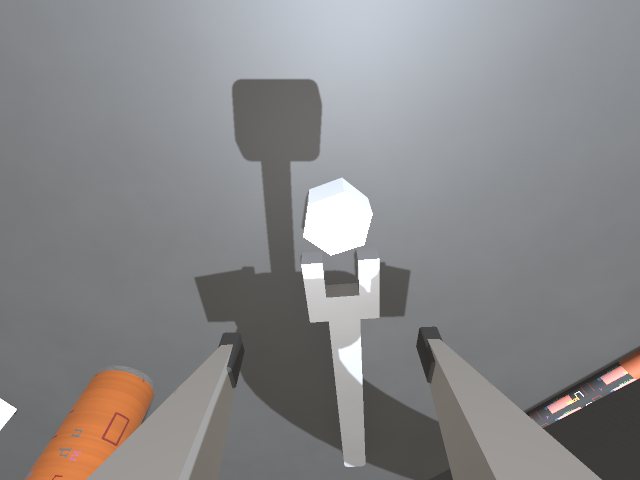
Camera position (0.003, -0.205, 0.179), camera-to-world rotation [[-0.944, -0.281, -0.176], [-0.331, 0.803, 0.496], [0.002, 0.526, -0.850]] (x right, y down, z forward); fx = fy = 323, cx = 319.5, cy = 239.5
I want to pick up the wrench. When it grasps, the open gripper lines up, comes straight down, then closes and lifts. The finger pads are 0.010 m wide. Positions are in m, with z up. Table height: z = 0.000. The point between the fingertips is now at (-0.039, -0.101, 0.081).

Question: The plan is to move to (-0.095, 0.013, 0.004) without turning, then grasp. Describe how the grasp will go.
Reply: It's held firmly, and lifts cleanly.

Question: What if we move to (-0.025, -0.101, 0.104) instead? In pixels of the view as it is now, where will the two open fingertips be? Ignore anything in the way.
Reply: (193, 383) and (399, 377)

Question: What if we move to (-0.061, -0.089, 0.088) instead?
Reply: (282, 382) and (453, 377)
